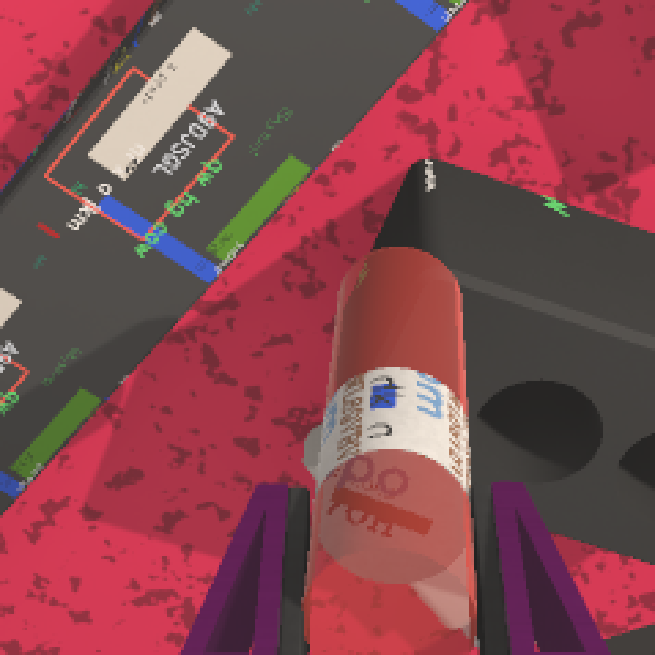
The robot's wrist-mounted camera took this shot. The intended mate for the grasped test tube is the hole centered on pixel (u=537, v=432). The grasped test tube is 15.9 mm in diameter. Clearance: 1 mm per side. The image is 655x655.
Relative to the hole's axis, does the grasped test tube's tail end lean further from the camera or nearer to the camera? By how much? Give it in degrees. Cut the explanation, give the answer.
Nearer, 6 degrees

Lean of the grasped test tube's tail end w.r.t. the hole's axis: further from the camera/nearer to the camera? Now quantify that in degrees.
Nearer, 6 degrees

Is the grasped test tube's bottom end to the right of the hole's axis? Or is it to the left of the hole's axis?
Left

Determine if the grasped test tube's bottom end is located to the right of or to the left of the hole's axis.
Left

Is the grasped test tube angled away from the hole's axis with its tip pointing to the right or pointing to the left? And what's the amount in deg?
Right, 2 degrees

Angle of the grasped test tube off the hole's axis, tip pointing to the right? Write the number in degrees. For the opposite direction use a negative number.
2

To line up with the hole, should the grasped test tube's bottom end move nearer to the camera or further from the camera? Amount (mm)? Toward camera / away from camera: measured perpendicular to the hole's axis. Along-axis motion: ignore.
Further, 27.1 mm
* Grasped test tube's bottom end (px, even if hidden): (400, 298)
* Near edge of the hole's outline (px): (533, 380)
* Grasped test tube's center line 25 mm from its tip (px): (396, 418)
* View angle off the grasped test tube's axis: 31 degrees
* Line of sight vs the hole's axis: 42 degrees
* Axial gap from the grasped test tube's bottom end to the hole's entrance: 3.8 mm
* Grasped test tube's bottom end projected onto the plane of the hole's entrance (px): (399, 279)
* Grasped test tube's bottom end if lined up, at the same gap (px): (541, 452)
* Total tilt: 6 degrees
